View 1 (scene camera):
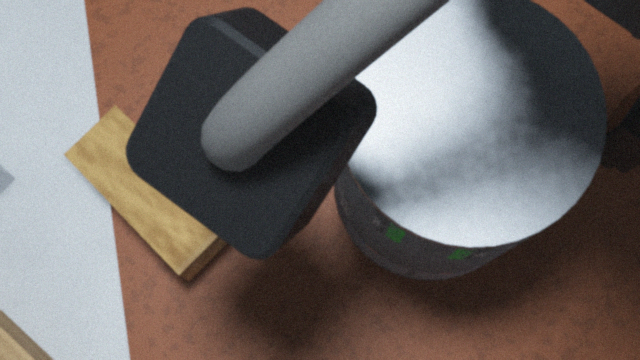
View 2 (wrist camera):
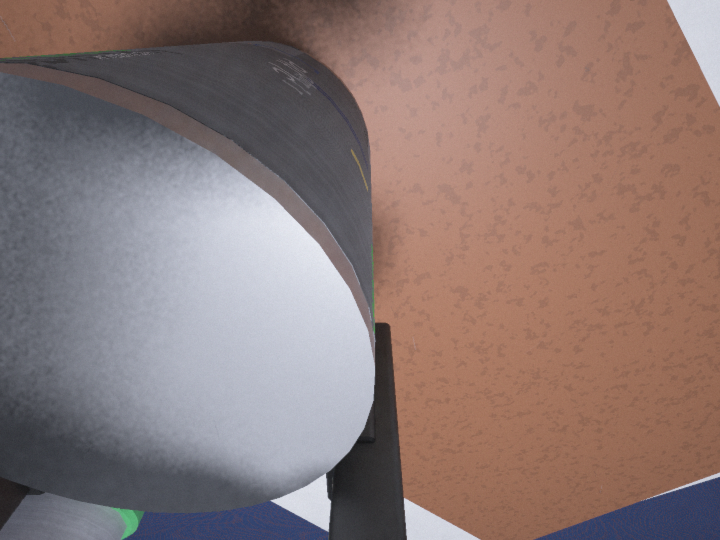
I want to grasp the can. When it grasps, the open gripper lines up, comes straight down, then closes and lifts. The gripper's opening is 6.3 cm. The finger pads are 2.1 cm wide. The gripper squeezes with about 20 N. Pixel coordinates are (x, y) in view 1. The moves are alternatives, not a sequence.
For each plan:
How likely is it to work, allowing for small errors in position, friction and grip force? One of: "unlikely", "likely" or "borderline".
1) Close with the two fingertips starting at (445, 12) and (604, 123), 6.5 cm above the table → unlikely
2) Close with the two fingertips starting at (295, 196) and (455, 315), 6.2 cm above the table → unlikely
